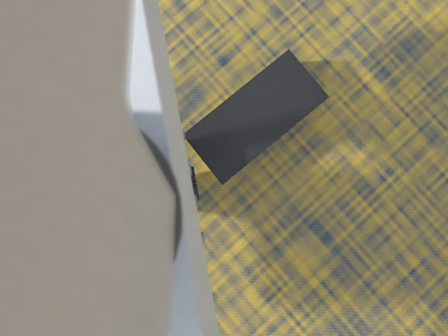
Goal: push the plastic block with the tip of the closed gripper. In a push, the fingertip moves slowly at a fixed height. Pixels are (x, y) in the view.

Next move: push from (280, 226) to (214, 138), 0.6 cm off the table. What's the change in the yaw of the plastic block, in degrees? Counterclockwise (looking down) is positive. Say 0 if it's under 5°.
-48
